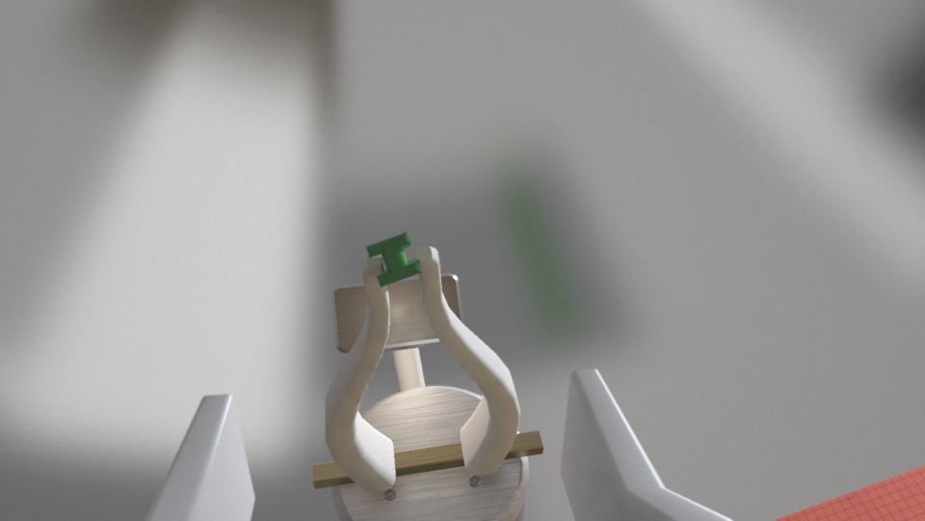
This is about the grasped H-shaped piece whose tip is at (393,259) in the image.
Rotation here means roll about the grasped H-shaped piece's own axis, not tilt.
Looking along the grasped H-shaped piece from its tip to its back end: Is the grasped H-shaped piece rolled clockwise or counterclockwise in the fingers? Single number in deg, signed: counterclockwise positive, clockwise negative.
+13

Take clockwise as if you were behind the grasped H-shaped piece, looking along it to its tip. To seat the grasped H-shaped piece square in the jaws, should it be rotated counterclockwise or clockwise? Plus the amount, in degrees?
Counterclockwise, 13°

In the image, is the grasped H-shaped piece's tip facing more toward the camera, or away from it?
Toward
